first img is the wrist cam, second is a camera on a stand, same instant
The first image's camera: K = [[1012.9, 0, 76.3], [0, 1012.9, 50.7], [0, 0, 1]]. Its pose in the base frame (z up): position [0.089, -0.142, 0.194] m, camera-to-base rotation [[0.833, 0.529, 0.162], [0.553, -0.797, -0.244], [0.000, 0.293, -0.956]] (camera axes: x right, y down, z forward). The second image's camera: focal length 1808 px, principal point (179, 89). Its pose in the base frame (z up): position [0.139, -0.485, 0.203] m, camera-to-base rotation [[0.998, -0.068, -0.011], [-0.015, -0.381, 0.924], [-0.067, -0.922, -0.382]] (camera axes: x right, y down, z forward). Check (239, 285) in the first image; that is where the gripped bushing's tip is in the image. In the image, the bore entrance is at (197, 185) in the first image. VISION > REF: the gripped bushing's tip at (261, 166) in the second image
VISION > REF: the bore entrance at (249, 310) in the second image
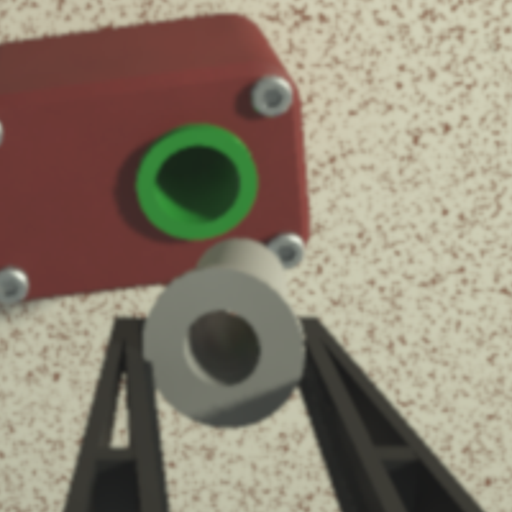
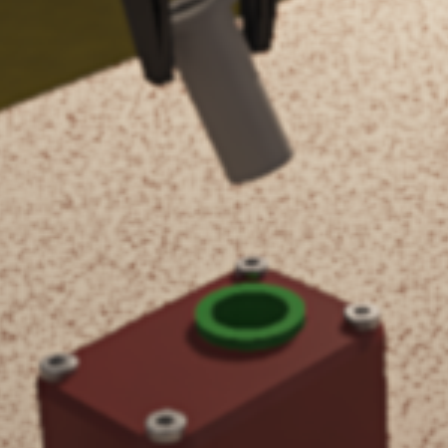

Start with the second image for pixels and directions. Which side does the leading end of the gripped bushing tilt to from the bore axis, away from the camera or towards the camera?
Towards
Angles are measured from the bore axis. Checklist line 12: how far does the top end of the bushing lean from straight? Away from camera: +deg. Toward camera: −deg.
7°
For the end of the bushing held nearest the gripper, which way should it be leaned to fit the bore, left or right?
right
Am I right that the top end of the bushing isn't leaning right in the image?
Yes
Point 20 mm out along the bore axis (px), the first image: (212, 240)
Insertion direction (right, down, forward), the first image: [0.00, -0.29, 0.96]
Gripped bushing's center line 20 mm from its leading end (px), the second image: (216, 67)
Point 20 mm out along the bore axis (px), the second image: (244, 213)
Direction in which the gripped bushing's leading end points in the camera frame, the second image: [0.41, 0.88, 0.24]
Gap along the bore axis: 29.2 mm
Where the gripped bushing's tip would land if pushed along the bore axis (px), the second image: (269, 309)
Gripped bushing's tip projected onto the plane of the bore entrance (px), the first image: (213, 197)
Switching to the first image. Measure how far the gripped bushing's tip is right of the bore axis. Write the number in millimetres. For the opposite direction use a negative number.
+2.1
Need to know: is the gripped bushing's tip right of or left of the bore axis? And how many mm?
2.1 mm right
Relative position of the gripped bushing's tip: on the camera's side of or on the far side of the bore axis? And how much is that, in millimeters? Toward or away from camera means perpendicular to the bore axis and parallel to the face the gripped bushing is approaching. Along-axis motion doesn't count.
2.9 mm to the far side
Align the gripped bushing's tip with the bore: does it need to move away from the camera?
No
